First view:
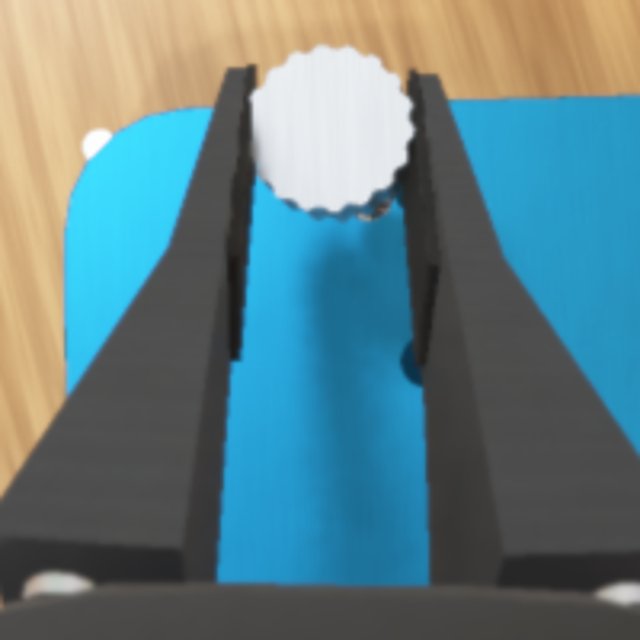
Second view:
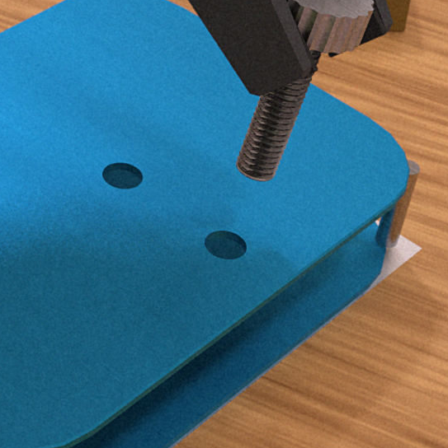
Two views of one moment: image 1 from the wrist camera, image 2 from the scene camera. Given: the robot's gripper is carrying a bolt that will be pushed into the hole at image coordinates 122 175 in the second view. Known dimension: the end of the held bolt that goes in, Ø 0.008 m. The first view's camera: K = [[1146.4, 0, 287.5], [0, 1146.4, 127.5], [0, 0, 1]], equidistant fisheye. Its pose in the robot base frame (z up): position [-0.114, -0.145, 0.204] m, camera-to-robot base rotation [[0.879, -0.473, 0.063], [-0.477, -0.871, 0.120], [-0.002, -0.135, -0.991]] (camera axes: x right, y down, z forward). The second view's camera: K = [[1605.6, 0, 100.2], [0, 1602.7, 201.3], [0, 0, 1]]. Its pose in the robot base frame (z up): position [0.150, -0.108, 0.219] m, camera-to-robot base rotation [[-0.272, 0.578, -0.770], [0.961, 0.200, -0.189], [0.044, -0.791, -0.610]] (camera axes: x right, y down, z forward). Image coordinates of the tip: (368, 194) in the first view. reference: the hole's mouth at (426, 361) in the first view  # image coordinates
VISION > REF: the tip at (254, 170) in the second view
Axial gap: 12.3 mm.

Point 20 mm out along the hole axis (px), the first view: (443, 358)
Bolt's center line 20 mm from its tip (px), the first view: (350, 164)
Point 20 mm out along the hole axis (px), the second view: (134, 96)
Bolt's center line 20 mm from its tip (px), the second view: (287, 82)
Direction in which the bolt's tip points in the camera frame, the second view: [-0.25, 0.80, 0.55]
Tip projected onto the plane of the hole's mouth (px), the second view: (244, 218)
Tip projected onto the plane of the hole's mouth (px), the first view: (363, 207)

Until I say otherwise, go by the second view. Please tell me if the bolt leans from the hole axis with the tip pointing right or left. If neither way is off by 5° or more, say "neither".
Left

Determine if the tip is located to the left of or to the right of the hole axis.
Right

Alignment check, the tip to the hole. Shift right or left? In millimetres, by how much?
25.1 mm left

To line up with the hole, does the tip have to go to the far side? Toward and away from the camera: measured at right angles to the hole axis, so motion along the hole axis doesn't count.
Yes

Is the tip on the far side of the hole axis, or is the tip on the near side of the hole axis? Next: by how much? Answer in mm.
6.1 mm to the near side

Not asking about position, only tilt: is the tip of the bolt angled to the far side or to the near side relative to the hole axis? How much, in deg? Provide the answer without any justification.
7° to the near side

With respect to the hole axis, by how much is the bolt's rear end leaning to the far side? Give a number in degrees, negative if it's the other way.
7
